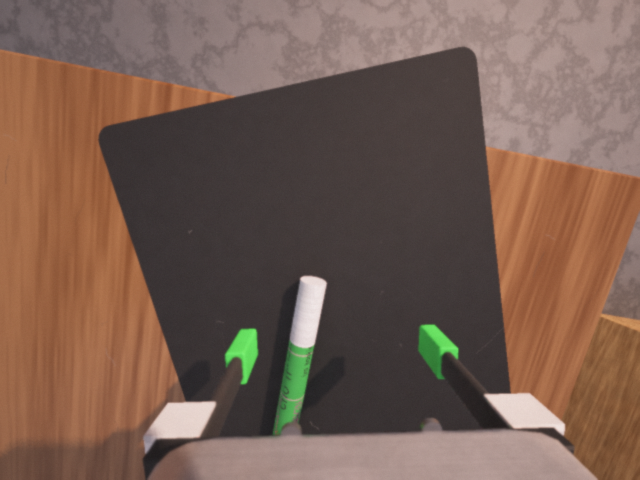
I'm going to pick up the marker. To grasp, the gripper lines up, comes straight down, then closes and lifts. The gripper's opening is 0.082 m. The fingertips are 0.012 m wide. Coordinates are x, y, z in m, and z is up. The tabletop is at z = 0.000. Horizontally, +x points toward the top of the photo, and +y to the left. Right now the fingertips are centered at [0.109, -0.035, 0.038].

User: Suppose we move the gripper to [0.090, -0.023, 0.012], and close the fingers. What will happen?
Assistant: It slips out of the fingers as they lift.
